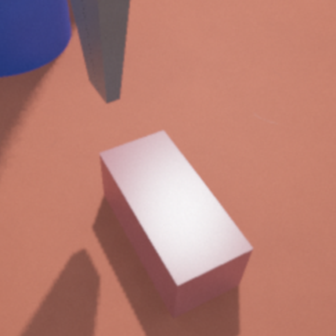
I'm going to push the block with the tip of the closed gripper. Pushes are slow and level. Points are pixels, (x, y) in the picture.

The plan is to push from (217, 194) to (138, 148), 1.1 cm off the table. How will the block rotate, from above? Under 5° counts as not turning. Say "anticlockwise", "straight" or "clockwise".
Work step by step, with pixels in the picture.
In the picture, it goes mostly left.
The center of mass is at (167, 217).
The push's line passes above the center of mass.
Pushing left, above the center of mass, turns it counterclockwise.
Answer: anticlockwise
